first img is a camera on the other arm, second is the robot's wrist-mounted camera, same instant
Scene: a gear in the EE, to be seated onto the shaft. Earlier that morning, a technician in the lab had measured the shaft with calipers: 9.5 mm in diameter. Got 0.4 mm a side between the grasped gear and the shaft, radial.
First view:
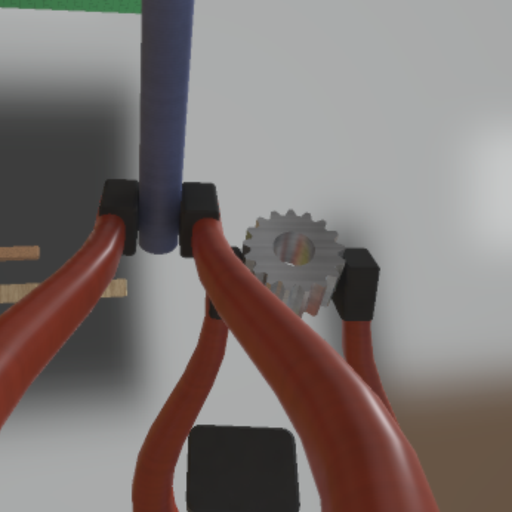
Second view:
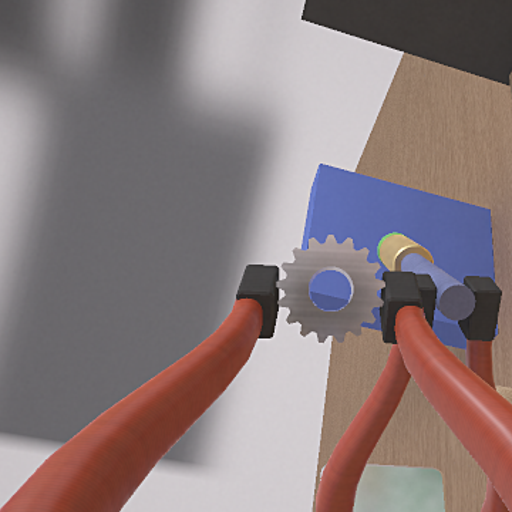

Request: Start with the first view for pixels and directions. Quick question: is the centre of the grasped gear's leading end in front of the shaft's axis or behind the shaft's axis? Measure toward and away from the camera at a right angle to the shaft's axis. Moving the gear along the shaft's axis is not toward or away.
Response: behind
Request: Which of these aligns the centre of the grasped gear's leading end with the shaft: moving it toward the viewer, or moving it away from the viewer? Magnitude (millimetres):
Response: toward, 7.2 mm
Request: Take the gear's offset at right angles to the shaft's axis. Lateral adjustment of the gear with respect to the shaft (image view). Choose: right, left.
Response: Left
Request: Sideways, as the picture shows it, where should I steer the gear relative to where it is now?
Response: Further left
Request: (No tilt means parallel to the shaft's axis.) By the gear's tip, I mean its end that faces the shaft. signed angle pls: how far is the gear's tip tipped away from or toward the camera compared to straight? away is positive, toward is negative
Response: -12°
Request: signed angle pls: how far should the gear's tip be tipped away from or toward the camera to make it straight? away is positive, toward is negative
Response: +12°
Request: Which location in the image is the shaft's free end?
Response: (158, 241)
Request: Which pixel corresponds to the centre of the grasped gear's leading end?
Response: (294, 248)
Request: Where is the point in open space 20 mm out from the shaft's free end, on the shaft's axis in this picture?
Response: (155, 300)
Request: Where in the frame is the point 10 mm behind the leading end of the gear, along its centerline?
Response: (288, 271)
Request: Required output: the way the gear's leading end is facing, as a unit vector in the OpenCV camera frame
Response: [-0.01, -0.65, -0.76]
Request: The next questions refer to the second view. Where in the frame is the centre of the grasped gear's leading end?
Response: (330, 290)
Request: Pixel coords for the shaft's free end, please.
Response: (457, 302)
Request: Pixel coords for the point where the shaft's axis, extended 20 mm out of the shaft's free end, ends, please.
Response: (479, 320)
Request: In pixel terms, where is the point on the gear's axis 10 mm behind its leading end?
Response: (330, 289)
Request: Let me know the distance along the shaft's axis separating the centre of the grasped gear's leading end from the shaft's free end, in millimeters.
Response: 2.7 mm
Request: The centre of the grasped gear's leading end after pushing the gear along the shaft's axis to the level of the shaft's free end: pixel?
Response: (330, 288)
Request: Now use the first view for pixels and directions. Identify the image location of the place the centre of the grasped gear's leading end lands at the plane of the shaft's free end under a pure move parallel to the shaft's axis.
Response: (295, 239)
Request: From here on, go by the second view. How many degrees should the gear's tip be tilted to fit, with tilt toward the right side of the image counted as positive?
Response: -2°
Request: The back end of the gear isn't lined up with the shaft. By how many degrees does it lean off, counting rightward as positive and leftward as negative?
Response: -2°
